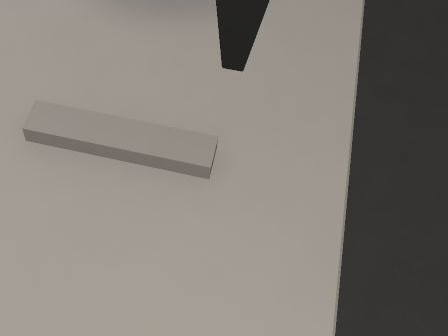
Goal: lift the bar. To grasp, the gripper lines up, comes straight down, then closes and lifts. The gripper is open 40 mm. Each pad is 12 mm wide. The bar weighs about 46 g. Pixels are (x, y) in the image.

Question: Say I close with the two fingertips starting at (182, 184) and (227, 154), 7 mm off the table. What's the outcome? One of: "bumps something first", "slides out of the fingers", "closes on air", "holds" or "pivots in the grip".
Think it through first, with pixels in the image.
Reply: Way in: clear.
The fingers overlap it by 7 mm from their tips.
They meet a corner or a slope.
That's too steep for friction to hold.
Answer: slides out of the fingers
